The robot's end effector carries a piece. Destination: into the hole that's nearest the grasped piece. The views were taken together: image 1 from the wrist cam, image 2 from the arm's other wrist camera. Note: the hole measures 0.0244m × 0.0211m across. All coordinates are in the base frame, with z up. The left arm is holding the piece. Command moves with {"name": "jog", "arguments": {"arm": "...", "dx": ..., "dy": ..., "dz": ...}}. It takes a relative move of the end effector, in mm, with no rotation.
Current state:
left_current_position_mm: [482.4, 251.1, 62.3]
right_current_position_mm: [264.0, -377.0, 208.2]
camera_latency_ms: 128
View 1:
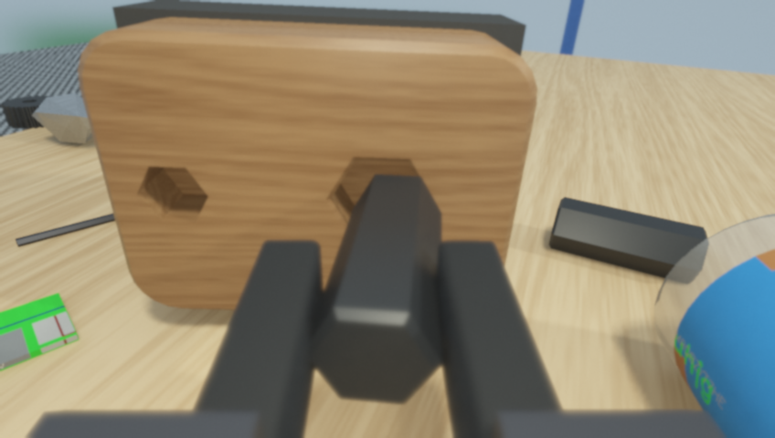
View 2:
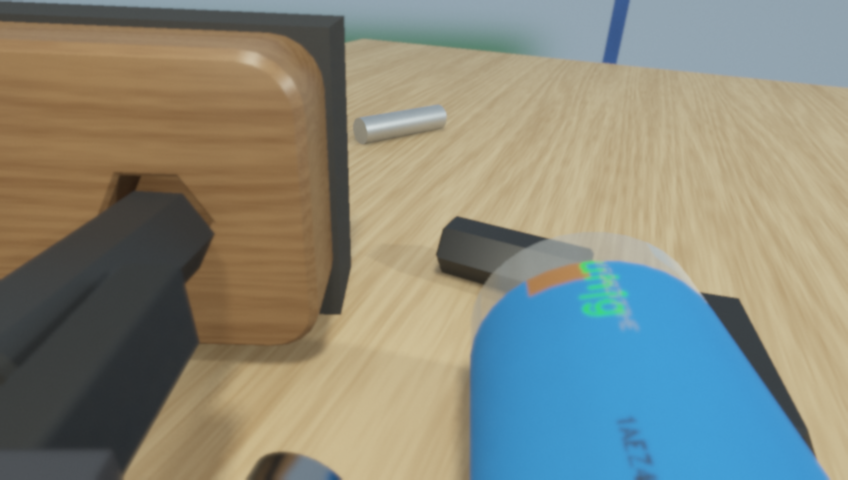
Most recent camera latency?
128 ms
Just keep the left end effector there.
{"name": "jog", "arguments": {"arm": "left", "dx": 0.0, "dy": 0.0, "dz": 0.0}}
